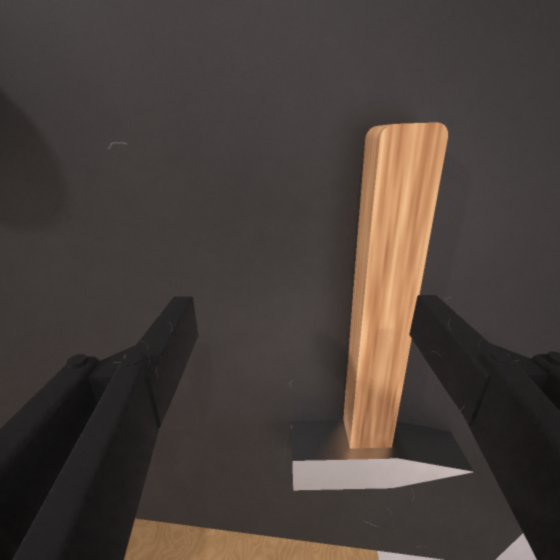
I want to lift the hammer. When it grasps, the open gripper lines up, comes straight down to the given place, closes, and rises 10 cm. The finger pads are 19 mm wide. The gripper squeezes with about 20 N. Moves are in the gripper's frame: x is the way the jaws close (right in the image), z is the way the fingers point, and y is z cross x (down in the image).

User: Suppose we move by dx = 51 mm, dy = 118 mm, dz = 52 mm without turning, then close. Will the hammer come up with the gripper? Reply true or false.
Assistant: true

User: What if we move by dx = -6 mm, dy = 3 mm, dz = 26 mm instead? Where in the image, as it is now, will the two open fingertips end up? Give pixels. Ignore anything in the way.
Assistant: [197, 293] and [379, 292]

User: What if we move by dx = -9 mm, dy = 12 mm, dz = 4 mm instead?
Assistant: [181, 335] and [383, 334]

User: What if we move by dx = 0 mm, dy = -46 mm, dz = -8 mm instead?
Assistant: [173, 209] and [447, 208]

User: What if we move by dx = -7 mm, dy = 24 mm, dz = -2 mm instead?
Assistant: [185, 367] and [389, 366]

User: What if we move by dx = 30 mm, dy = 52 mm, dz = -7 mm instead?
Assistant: [271, 421] and [464, 420]

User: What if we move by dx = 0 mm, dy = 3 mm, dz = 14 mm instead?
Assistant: [204, 305] and [399, 304]
